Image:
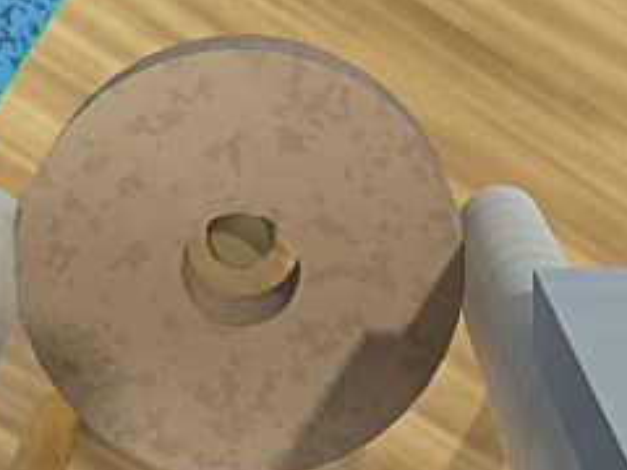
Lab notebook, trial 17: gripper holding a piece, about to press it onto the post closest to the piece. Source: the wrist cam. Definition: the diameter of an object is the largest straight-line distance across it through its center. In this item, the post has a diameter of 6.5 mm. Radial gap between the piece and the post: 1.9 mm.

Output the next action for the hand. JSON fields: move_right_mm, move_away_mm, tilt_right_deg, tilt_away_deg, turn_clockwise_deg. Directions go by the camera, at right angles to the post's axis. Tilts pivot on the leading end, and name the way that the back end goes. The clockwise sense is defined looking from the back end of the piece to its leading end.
{"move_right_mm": -0.4, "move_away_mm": -0.2, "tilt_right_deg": 0, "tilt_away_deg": 0, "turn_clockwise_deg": 0}
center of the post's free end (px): (240, 238)
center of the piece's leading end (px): (243, 241)
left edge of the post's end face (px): (211, 234)
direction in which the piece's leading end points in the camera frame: [-0.01, -0.12, 0.99]
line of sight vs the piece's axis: 22°
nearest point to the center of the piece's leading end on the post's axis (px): (240, 239)
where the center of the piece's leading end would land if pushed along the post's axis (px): (243, 240)
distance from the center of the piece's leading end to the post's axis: 0.4 mm
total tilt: 0°
